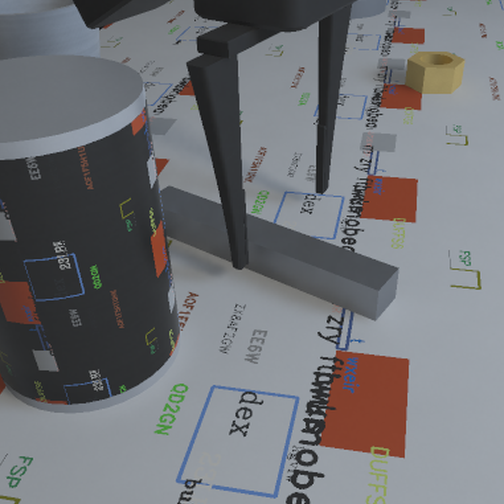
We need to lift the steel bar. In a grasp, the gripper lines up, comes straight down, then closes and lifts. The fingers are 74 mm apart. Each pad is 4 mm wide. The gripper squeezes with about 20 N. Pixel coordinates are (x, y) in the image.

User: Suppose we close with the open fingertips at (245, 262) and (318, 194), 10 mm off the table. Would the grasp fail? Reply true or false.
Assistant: false
